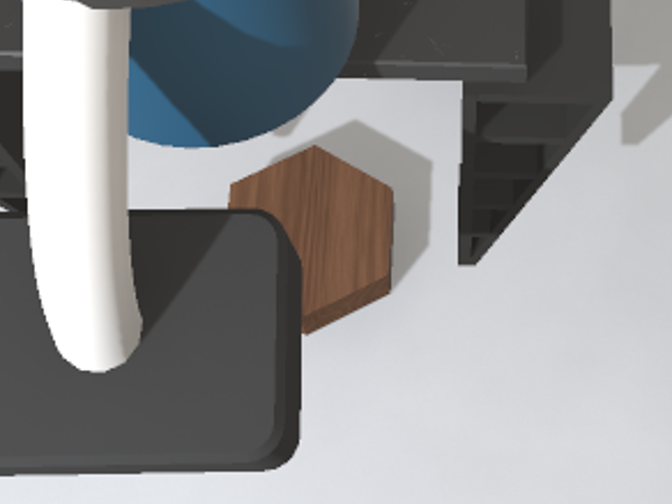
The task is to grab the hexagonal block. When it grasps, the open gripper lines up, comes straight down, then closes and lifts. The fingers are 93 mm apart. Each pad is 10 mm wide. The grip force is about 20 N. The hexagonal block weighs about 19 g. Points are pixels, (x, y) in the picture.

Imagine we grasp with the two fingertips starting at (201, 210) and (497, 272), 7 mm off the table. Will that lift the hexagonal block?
Yes.
